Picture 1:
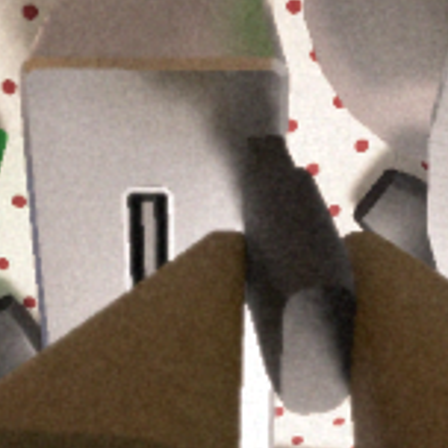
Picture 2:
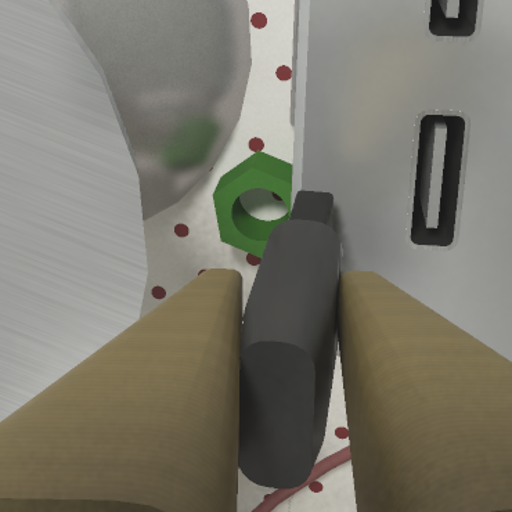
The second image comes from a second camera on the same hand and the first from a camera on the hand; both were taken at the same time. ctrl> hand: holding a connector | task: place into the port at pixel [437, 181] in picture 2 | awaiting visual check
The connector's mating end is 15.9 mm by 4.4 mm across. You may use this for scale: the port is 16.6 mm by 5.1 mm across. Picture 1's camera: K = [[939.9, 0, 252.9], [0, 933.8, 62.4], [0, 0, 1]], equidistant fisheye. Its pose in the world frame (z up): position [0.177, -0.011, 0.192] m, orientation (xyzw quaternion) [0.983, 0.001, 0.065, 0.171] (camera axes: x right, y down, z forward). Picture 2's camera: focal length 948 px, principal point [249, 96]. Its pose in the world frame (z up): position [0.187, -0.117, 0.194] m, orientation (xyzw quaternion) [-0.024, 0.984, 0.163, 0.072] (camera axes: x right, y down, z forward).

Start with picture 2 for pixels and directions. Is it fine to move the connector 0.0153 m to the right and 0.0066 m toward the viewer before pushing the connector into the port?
Not yet. Tilt the connector's tail end 5 deg to the right, pivoting on its tip. Then make that move, and push it straight in.
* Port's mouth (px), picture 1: [149, 249]
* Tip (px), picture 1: [264, 194]
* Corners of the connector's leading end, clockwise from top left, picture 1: [246, 135], [283, 133], [280, 249], [245, 251]
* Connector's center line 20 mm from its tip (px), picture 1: [295, 286]
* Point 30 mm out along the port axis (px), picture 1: [138, 403]
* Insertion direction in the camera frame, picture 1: [-0.06, -0.34, 0.94]
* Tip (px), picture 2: [313, 252]
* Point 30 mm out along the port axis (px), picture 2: [474, 321]
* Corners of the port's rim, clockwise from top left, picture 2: [421, 114], [466, 116], [452, 246], [409, 244]
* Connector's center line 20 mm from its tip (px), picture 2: [291, 345]
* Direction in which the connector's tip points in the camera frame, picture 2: [0.17, -0.31, 0.94]
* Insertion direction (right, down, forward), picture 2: [0.08, -0.32, 0.94]
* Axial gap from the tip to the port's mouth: 0.0022 m
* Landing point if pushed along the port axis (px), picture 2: [313, 243]
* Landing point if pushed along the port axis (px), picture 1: [262, 186]
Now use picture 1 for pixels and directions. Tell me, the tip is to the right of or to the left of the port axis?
Right
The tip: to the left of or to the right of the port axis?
Right
